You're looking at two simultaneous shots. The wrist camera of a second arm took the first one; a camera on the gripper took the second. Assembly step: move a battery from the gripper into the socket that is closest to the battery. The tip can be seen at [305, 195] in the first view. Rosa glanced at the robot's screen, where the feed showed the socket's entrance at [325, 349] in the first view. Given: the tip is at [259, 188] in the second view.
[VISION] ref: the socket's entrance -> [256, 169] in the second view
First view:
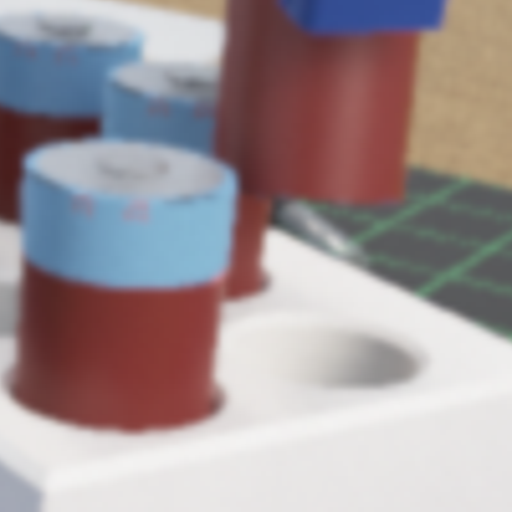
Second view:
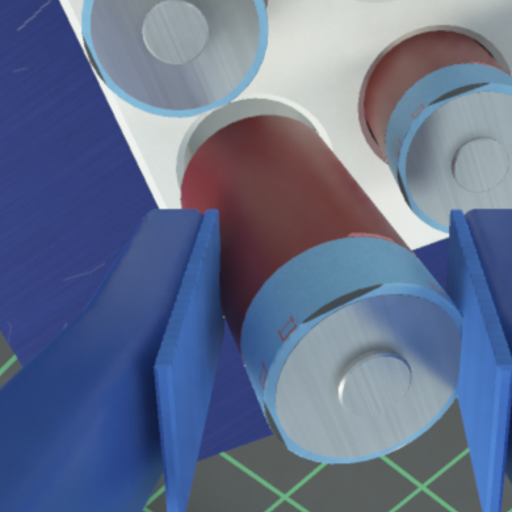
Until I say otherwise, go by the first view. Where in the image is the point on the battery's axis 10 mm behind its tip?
[313, 119]
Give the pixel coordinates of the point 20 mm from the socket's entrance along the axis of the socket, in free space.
[343, 210]
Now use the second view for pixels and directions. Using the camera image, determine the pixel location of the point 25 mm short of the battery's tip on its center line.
[306, 268]
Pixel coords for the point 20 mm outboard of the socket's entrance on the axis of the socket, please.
[262, 215]
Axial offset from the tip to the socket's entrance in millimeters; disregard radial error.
22.2 mm
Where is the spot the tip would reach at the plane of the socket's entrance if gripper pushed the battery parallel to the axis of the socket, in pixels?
[253, 139]
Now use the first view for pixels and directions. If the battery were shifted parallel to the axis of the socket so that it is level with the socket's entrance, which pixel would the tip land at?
[286, 351]
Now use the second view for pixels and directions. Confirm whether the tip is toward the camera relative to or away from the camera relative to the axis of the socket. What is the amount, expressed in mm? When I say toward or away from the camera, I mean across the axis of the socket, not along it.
Toward, 5.9 mm
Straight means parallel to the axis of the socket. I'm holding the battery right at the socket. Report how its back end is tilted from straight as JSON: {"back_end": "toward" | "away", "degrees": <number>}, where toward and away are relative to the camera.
{"back_end": "away", "degrees": 4.9}
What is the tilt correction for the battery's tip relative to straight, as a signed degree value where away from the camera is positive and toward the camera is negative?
+4.9°
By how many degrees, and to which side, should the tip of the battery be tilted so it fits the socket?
11.7° to the right
